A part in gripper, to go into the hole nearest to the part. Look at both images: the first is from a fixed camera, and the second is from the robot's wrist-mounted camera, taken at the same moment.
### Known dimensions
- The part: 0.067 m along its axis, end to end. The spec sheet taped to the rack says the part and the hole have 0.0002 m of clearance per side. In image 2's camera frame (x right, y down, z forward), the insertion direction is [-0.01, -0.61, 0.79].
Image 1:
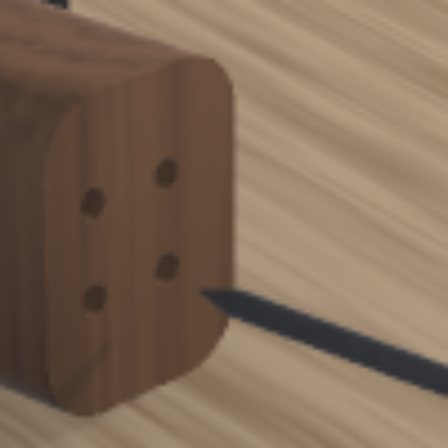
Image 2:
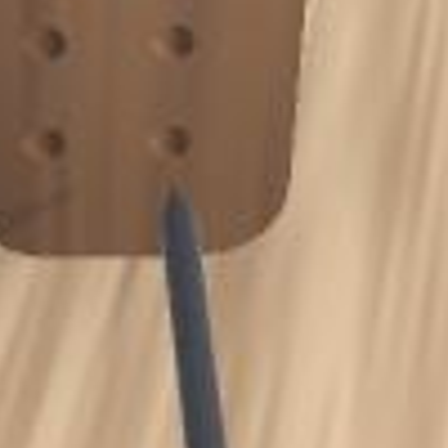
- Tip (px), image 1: (200, 290)
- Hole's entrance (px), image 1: (166, 268)
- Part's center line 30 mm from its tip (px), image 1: (422, 372)
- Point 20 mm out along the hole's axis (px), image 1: (311, 322)
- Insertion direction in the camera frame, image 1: [-0.83, -0.28, 0.48]
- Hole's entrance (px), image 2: (169, 141)
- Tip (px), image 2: (173, 186)
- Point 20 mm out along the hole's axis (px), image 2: (189, 301)
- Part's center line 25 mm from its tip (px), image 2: (199, 398)
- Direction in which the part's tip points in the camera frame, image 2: [-0.01, -0.61, 0.79]
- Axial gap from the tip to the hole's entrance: 4.7 mm
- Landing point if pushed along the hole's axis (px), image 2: (169, 151)
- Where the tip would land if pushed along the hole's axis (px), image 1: (167, 277)

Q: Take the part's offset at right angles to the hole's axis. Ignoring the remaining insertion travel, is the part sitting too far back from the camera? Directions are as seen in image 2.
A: Yes.

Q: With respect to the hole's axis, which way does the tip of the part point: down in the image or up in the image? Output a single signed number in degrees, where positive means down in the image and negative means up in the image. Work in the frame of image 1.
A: 0
